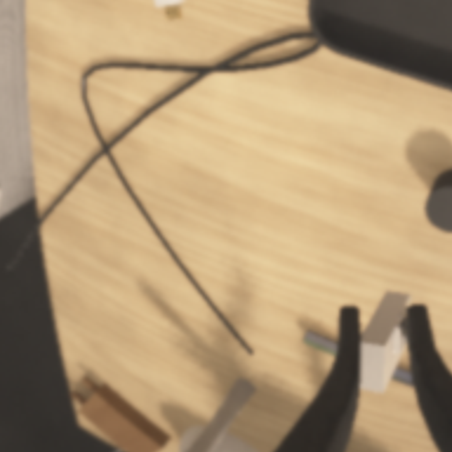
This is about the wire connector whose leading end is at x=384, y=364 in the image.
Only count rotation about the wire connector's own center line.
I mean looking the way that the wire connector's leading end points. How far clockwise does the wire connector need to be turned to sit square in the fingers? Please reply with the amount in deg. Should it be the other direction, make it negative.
-18
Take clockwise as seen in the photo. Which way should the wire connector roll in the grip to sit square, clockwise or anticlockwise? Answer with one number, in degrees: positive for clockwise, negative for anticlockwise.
-18
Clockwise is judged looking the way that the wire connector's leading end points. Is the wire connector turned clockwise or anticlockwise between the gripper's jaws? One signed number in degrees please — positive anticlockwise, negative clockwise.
-18
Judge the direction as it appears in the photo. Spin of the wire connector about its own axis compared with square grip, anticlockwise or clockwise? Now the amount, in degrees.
18 degrees clockwise
